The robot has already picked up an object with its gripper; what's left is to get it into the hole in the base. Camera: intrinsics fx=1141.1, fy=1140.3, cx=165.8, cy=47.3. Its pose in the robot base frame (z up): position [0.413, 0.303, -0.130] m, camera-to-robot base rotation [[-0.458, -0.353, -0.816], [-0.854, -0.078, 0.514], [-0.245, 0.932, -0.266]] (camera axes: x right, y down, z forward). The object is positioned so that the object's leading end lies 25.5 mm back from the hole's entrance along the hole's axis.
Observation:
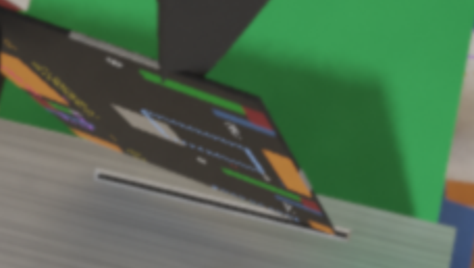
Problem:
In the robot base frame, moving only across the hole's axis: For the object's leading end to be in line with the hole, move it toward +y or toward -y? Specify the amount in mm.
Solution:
-y, 3.1 mm
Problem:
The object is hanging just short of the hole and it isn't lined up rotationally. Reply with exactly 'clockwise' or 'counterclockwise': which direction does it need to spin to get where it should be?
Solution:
counterclockwise
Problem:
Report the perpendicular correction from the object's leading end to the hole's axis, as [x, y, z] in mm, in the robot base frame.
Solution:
[-1.4, -3.1, -0.3]
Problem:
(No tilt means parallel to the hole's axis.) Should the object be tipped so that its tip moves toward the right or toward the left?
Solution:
Its tip should move toward the left.
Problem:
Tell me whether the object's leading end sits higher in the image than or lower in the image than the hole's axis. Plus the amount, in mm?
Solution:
Higher, 0.5 mm
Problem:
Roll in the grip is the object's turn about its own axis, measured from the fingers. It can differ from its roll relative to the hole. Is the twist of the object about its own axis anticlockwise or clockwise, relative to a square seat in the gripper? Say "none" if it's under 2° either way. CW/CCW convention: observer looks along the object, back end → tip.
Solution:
Clockwise
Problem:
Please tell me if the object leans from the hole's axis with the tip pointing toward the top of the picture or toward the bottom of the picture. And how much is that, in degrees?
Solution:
Down, 3°
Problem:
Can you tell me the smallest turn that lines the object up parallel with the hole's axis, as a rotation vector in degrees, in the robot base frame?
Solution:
[0, 0, -11]
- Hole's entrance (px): (220, 204)
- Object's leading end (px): (202, 181)
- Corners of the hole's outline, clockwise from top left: (103, 173), (343, 231), (341, 237), (101, 178)
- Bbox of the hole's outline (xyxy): [101, 173, 343, 237]
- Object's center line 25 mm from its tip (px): (172, 149)
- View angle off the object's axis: 17°
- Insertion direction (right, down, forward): [0.05, 0.29, 0.96]
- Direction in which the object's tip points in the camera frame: [0.24, 0.33, 0.92]
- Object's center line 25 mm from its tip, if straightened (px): (199, 156)
